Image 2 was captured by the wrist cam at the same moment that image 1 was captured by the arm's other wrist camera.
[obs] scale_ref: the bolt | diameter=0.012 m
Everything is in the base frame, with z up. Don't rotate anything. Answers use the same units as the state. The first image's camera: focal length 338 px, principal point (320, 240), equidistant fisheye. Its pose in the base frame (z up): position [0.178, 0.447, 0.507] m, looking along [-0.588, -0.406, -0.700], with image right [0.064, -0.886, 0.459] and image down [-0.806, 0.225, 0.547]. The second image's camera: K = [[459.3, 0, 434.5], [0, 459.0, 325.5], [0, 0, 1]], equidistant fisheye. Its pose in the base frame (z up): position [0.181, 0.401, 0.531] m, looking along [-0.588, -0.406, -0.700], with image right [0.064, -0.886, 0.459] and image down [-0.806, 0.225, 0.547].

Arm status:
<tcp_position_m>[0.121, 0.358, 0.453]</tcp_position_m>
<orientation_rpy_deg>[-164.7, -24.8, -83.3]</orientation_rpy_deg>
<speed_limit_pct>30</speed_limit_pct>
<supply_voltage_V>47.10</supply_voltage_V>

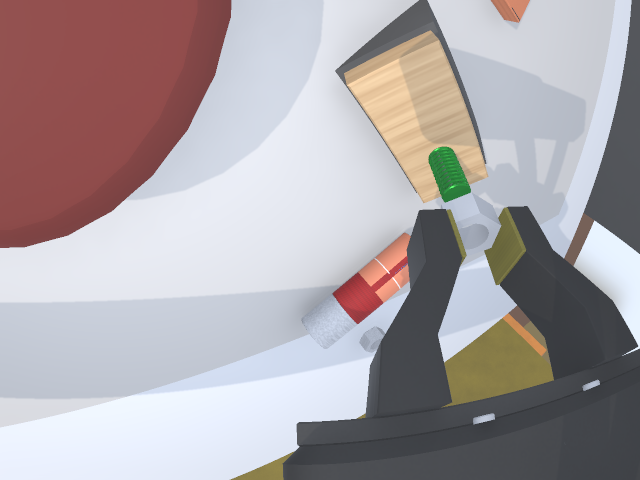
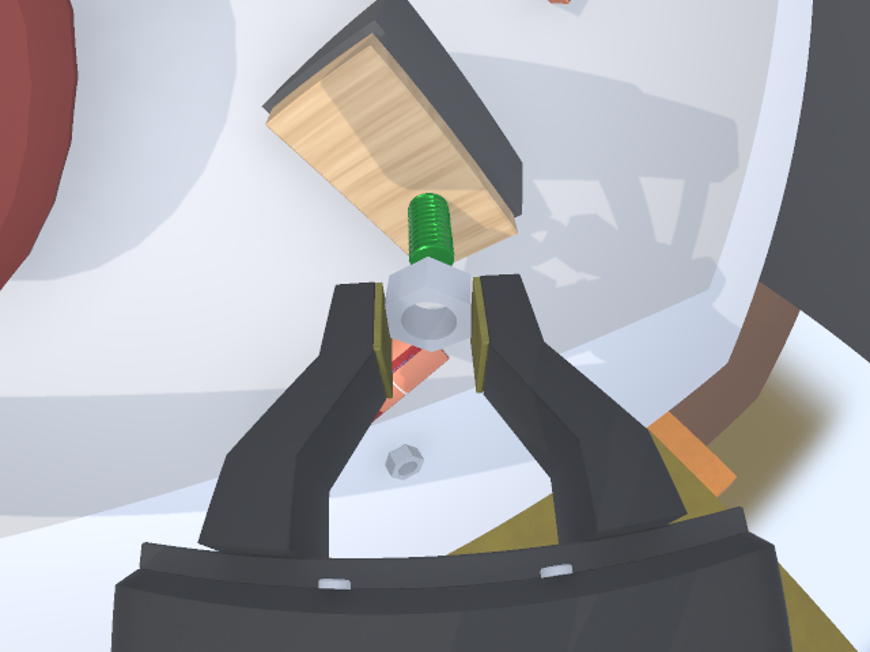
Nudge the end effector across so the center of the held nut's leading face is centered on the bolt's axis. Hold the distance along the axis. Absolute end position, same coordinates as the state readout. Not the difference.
[0.121, 0.357, 0.453]
